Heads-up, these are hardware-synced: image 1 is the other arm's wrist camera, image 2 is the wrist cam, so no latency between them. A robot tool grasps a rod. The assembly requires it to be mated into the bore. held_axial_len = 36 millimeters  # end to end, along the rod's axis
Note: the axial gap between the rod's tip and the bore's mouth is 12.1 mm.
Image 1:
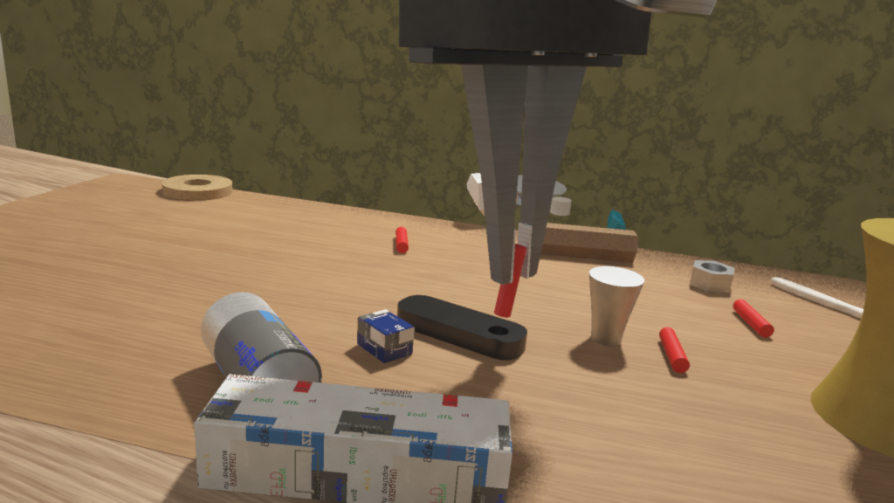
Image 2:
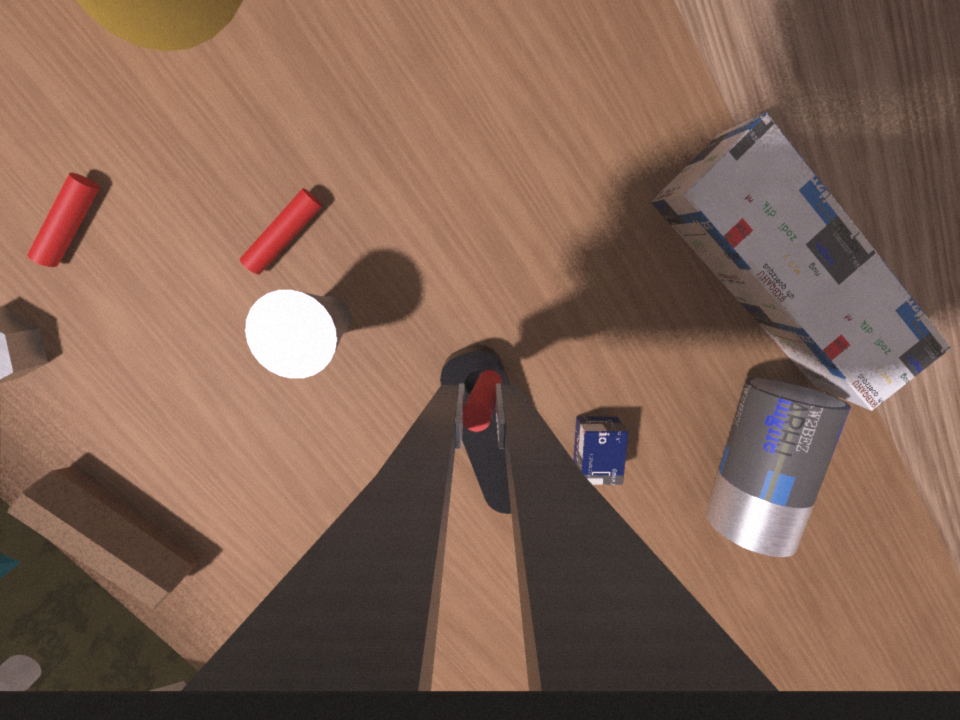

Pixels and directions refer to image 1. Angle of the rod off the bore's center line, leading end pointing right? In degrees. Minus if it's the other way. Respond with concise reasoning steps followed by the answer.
Leading end at (502, 314)
30 mm back along its center line: (515, 257)
If it were straight, that would be at (508, 257)
The difference has a component of 7.0 px right
At about 2.08 px/mm, that's 7.0 / 2.08 = 3.4 mm
Its tail end leans asin(3.4 / 30) = 7° that way, so its leading end points left
So: -7
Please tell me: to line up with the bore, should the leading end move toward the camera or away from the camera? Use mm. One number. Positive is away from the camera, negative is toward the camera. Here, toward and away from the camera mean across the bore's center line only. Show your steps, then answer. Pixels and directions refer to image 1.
Image 1: leading end at (502, 314), bore at (498, 330)
Image 2: leading end at (489, 381), bore at (478, 384)
Let g be the gap along the axis, d the offset away from image 1's camera, and s the offset to the right in image 1
s ≈ 1.0 mm
In image 1 it looks 8.1 mm out along the axis: 0.9 g + 0.43 d = 8.1
In image 2 it looks 4.1 mm across the axis (right is positive): -0.73 d - 0.69 s = 4.1
Solving: g = 12.1 mm, d = -6.6 mm
So: 6.6
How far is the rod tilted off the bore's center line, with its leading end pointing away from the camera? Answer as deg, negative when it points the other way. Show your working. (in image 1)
Leading end at (502, 314)
30 mm back along its center line: (515, 257)
If it were straight, that would be at (508, 257)
The difference has a component of 1.6 px away from the camera
At about 0.68 px/mm, that's 1.6 / 0.68 = 2.4 mm
Its tail end leans asin(2.4 / 30) = 5° that way, so its leading end points toward the camera
So: -5
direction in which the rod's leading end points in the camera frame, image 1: [-0.19, 0.94, 0.27]
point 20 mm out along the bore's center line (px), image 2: (478, 403)
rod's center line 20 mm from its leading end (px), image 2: (482, 399)
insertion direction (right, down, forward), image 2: [0.00, -0.26, 0.97]
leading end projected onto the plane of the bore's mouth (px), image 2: (489, 371)
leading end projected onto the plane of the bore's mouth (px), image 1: (499, 336)
